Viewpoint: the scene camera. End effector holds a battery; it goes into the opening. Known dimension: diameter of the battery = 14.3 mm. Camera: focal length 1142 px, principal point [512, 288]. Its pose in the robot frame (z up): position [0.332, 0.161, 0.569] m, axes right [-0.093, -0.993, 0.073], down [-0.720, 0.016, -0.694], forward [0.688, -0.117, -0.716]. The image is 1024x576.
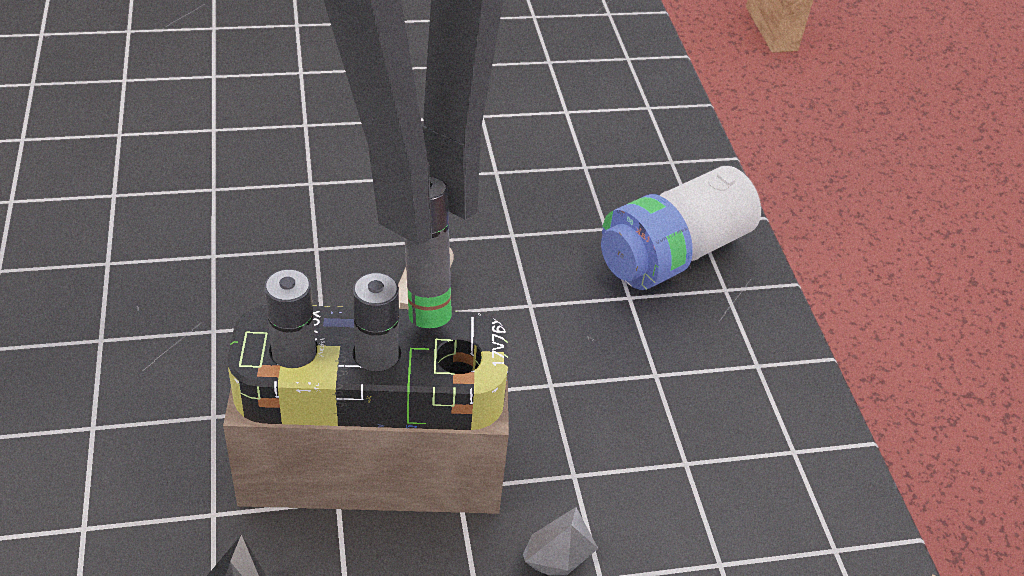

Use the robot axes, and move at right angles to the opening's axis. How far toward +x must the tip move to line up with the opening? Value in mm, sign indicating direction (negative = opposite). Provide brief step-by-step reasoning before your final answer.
Move to the right ≈ 10.3 mm, along [-0.09, -1.00, 0.00]
Move away from the viewer ≈ -11.5 mm, along [1.00, -0.09, 0.00]
x: 10.3 × -0.09 + -11.5 × 1.0 = -12.4 mm
Answer: -12.4
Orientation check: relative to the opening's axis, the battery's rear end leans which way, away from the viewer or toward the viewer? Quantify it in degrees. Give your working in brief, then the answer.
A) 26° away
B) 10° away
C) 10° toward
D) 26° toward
Tip at [430, 316]
20 mm back along its center line: [428, 267]
If it were straight, that would be at [431, 274]
The difference has a component of 7.8 px away from the viewer
At about 2.19 px/mm, that's 7.8 / 2.19 = 3.6 mm
Its rear end leans asin(3.6 / 20) = 10° that way, so its tip points toward the viewer
Answer: B
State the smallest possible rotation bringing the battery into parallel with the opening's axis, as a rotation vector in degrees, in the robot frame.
[3, -11, 0]
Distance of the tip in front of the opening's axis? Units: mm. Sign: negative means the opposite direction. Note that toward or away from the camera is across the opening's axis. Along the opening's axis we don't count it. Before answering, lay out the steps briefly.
Tip at [430, 316], opening at [459, 355]
Gap along the axis ≈ 6.3 mm
Pushed straight in, it lands at [429, 328]
Its miss has a component of 25.7 px away from the viewer
Scale that way ≈ 2.24 px/mm
Offset = 25.7 / 2.24 = 11.5 mm
Answer: -11.5
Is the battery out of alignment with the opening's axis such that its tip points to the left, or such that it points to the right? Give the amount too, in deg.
Right, 4°
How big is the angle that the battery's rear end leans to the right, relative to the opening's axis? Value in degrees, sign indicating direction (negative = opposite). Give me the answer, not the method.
-4
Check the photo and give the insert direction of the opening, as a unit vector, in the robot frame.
[0.00, 0.00, -1.00]
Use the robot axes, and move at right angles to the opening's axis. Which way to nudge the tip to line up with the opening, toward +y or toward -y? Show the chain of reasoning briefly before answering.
Move to the right ≈ 10.3 mm, along [-0.09, -1.00, 0.00]
Move away from the viewer ≈ -11.5 mm, along [1.00, -0.09, 0.00]
y: 10.3 × -1.0 + -11.5 × -0.09 = -9.3 mm
Answer: -y
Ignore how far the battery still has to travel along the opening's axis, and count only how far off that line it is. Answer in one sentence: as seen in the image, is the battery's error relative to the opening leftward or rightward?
Its error is leftward.
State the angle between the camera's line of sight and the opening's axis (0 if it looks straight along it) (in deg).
41°
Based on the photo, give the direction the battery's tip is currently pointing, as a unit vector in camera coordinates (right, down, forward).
[-0.01, 0.81, 0.58]
